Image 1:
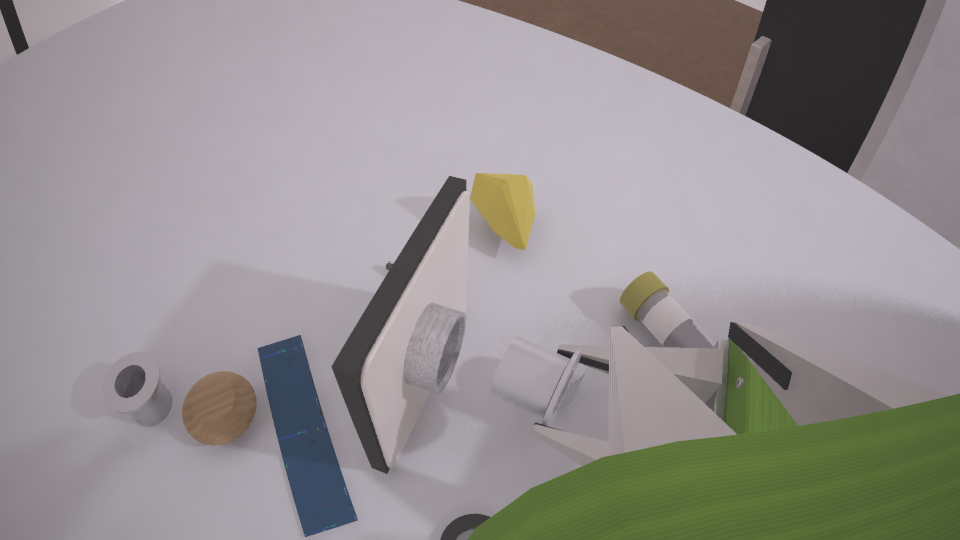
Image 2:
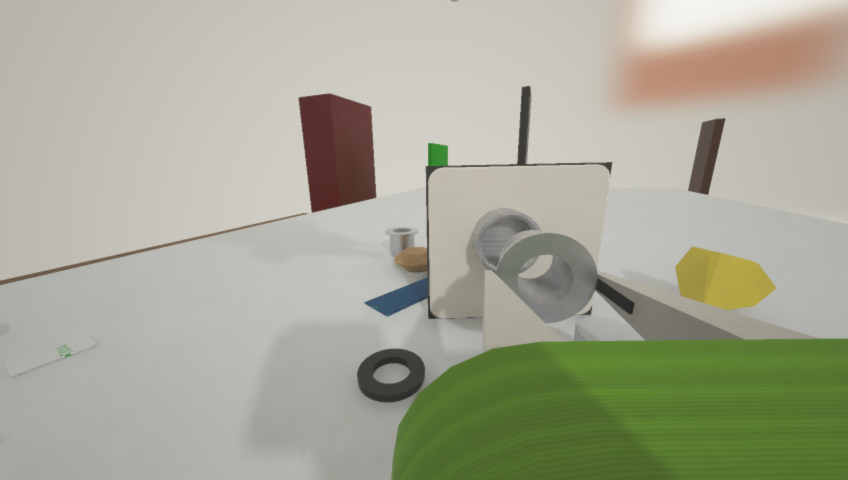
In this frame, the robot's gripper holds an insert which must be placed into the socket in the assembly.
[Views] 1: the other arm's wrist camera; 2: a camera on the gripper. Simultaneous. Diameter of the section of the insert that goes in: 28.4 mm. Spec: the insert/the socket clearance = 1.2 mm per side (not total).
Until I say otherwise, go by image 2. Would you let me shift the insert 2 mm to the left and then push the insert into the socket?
Not yet. Tilt the insert's tail end 9° to the right, pivoting on its leading end. Then make that move, and slide it straight in.
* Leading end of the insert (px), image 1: [505, 365]
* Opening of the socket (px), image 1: [451, 353]
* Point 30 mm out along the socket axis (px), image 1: [516, 373]
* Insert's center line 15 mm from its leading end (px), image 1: [536, 379]
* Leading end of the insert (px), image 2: [529, 258]
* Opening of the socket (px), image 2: [509, 244]
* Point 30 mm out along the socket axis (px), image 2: [529, 262]
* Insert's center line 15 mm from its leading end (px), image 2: [537, 268]
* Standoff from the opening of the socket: 24 mm
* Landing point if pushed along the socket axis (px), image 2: [513, 244]
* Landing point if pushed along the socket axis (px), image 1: [453, 349]
